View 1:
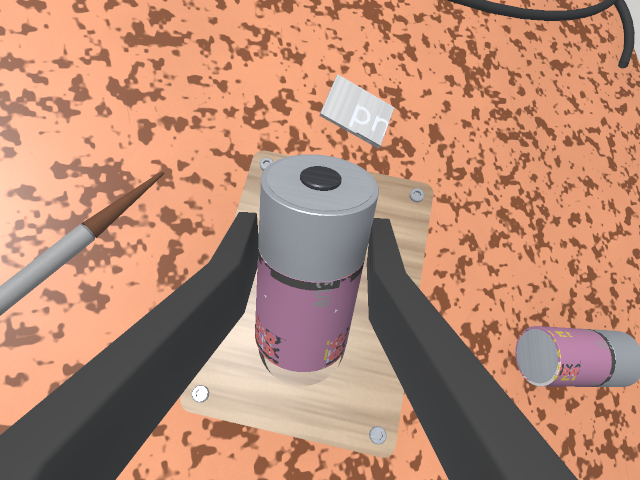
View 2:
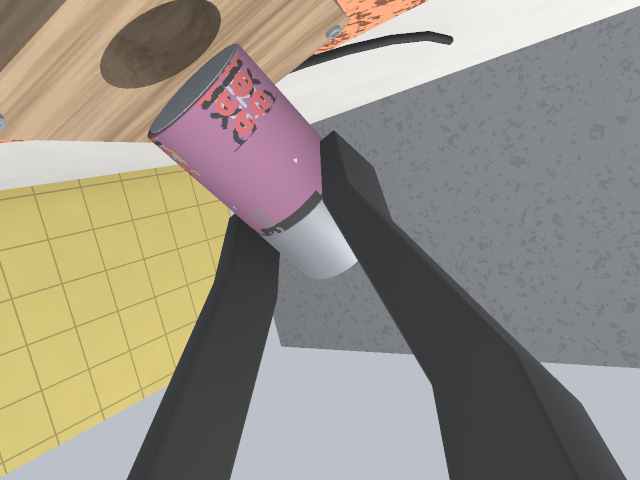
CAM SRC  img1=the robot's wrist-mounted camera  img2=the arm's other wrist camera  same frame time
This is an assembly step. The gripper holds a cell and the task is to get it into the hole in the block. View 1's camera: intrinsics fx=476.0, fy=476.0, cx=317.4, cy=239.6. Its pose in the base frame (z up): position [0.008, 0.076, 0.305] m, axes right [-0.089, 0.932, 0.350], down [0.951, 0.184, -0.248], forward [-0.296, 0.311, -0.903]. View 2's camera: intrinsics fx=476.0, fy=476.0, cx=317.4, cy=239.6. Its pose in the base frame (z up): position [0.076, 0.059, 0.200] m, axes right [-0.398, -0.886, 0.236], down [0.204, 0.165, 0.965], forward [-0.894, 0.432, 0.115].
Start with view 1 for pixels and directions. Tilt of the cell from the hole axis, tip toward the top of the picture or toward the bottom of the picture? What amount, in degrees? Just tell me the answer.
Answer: 32.9° down
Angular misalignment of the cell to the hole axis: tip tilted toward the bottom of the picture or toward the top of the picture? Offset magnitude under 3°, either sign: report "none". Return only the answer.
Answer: down
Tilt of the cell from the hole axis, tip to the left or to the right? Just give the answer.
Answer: left
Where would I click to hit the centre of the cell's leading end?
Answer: (301, 335)
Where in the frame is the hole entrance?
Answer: (301, 340)
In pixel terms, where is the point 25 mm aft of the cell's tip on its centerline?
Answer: (309, 267)
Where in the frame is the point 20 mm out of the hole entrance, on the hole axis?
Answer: (300, 329)
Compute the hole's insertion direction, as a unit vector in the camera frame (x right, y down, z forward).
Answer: [-0.02, 0.34, 0.94]
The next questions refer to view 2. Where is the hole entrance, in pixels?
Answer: (163, 47)
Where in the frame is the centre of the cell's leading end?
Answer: (190, 89)
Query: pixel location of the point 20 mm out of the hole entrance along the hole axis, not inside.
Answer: (217, 131)
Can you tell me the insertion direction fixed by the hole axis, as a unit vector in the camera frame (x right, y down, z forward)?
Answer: [-0.54, -0.84, 0.00]
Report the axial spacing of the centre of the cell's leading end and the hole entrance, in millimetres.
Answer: 10.0
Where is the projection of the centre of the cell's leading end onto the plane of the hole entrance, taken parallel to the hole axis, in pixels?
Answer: (163, 47)
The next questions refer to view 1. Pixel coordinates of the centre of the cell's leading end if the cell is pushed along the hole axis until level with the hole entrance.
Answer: (301, 340)
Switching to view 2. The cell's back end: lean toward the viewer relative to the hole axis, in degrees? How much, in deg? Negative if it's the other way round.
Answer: -30.9
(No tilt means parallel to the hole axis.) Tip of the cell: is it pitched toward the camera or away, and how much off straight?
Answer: Toward, 30.9°
